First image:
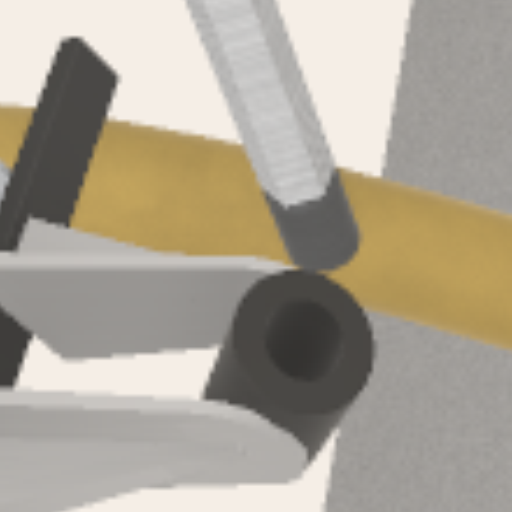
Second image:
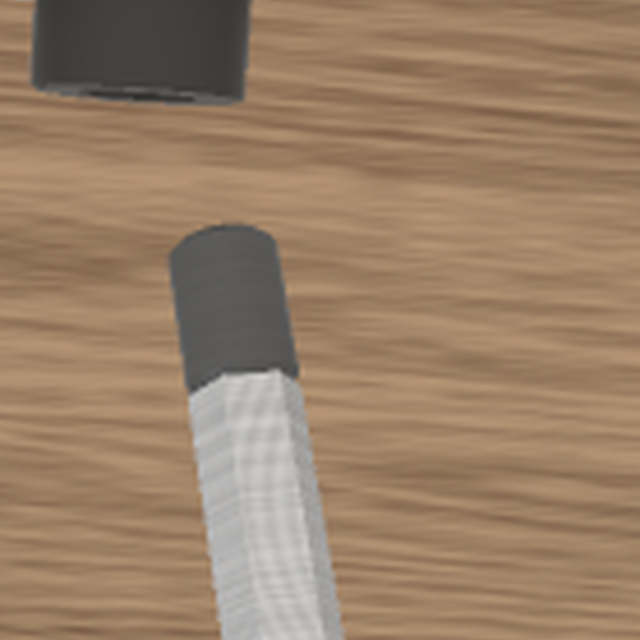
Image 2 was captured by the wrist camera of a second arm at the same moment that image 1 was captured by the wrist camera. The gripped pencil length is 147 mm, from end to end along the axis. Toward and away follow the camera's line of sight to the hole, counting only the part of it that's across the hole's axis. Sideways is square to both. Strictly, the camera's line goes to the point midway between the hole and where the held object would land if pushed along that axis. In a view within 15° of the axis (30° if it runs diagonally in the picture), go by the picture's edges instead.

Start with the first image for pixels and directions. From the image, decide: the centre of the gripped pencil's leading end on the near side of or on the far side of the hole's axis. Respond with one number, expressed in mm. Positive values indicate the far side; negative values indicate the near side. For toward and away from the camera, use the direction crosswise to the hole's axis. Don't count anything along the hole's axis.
8.1
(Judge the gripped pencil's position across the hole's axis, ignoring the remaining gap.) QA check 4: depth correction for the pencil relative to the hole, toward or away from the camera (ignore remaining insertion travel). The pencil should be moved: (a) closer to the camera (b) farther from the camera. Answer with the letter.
a
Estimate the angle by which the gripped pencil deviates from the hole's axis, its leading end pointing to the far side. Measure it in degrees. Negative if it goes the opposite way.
-4.8
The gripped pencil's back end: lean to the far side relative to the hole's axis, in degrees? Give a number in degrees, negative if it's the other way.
4.8
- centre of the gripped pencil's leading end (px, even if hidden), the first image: (324, 245)
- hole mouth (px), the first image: (303, 339)
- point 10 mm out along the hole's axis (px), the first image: (316, 316)
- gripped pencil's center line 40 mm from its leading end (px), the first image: (246, 42)
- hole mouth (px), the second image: (137, 96)
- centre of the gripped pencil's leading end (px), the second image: (221, 244)
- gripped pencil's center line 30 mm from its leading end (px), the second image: (270, 555)
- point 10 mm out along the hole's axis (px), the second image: (130, 204)
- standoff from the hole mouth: 13.1 mm
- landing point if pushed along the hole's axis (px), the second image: (230, 101)
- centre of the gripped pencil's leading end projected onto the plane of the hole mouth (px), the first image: (308, 278)
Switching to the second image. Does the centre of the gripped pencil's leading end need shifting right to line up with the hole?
no
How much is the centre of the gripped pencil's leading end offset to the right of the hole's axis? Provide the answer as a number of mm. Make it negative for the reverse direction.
8.6
